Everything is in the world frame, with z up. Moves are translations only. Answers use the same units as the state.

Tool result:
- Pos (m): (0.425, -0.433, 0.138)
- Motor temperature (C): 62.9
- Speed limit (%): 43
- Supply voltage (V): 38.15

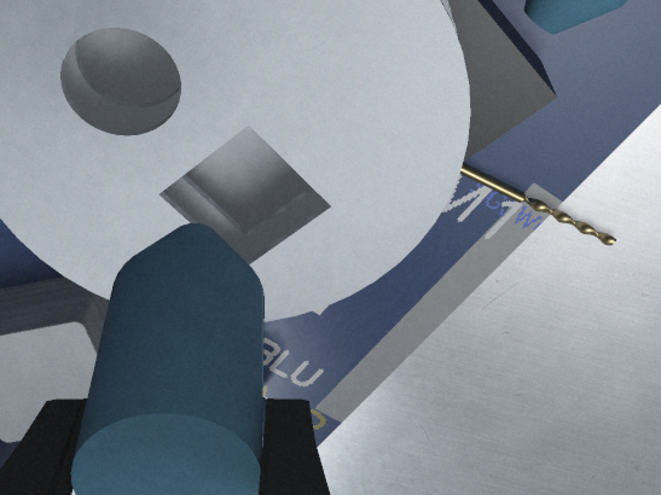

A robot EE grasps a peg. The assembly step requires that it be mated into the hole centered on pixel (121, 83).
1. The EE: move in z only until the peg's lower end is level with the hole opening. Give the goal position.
(0.425, -0.433, 0.093)
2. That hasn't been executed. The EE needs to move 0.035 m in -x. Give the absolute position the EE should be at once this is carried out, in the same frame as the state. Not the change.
(0.390, -0.433, 0.138)
